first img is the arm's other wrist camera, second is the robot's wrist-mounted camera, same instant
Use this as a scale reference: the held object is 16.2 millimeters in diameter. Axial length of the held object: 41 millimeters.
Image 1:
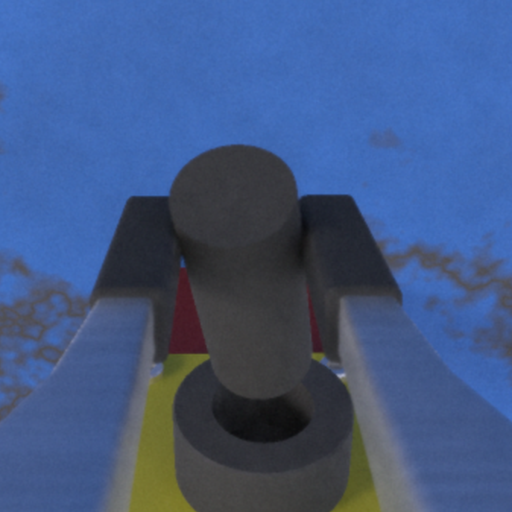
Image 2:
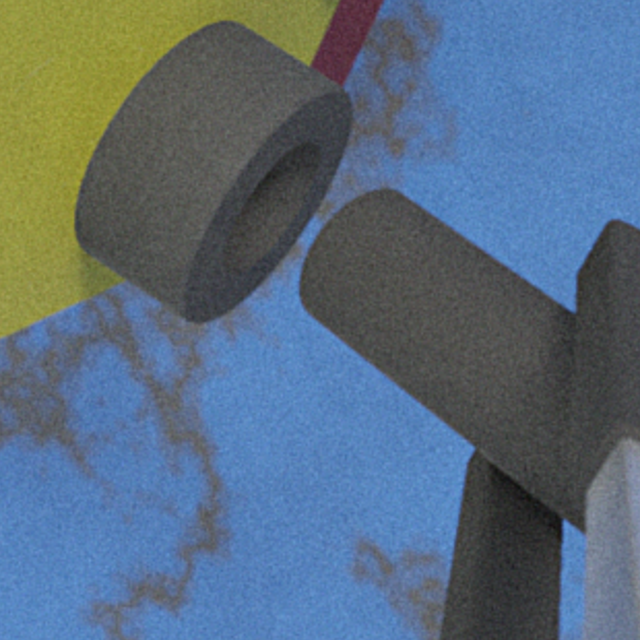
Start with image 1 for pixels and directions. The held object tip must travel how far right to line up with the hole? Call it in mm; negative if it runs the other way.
+0.4
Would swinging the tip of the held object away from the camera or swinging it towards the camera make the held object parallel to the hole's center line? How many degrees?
Towards, 20.7°
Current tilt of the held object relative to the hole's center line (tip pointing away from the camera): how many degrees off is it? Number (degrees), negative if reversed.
+20.7
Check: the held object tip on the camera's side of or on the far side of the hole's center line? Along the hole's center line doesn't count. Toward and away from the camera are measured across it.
Far side
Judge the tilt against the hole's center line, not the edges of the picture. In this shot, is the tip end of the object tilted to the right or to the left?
It's tilted to the right.
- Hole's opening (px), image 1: (262, 405)
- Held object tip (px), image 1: (261, 352)
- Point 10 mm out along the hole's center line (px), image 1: (263, 358)
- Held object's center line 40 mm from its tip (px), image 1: (233, 200)
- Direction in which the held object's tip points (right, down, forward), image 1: [0.11, 0.61, 0.79]
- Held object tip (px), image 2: (358, 255)
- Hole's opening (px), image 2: (272, 208)
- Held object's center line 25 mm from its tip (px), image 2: (529, 383)
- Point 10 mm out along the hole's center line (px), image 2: (349, 258)
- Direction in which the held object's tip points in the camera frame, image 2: [-0.71, -0.49, 0.50]
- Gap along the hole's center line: 10.5 mm
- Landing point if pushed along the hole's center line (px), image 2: (278, 203)
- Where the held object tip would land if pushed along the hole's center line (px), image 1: (260, 401)
